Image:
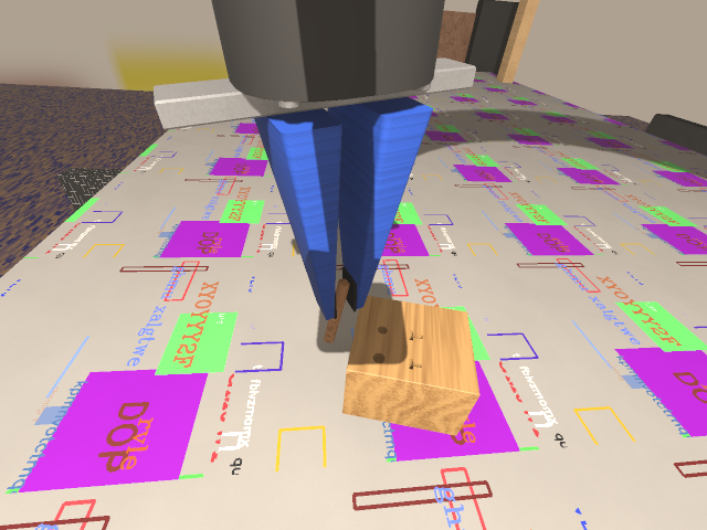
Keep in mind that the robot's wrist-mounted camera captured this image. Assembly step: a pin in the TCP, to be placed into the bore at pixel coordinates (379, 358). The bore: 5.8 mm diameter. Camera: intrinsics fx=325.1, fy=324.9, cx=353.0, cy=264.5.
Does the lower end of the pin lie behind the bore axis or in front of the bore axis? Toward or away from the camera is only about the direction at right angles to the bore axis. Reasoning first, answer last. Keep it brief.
Bottom at (329, 339), bore at (379, 358)
Gap along the axis ≈ 3.4 mm
Pushed straight in, it lands at (328, 343)
Its miss has a component of 8.5 px away from the viewer
Scale that way ≈ 1.71 px/mm
Offset = 8.5 / 1.71 = 5.0 mm
=> Behind

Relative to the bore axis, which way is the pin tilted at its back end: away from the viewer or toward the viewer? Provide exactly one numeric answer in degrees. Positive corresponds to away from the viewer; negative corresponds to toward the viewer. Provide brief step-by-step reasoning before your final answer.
If it were straight, the pin would be seen about 39° from end-on
It's seen about 47° from end-on
Its back end leans 47 - 39 = 8° away from the viewer, so its bottom points toward the viewer
=> 8

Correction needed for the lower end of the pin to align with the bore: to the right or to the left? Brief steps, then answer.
Bottom at (329, 339), bore at (379, 358)
Gap along the axis ≈ 3.4 mm
Pushed straight in, it lands at (328, 343)
Its miss has a component of 51.4 px to the left
Scale that way ≈ 2.08 px/mm
Offset = 51.4 / 2.08 = 24.7 mm
=> Right

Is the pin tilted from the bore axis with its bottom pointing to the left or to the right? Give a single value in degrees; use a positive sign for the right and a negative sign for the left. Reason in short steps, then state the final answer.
Bottom at (329, 339)
30 mm back along its center line: (342, 289)
If it were straight, that would be at (330, 294)
The difference has a component of 10.6 px to the right
At about 2.32 px/mm, that's 10.6 / 2.32 = 4.6 mm
Its back end leans asin(4.6 / 30) = 9° that way, so its bottom points to the left
=> -9

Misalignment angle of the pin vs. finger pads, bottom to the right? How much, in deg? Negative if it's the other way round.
-17

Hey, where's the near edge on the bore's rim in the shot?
(378, 363)

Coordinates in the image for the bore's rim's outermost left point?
(372, 357)

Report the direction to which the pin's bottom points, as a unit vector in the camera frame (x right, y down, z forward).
[-0.23, 0.84, 0.49]

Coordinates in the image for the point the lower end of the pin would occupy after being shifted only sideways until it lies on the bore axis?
(379, 353)
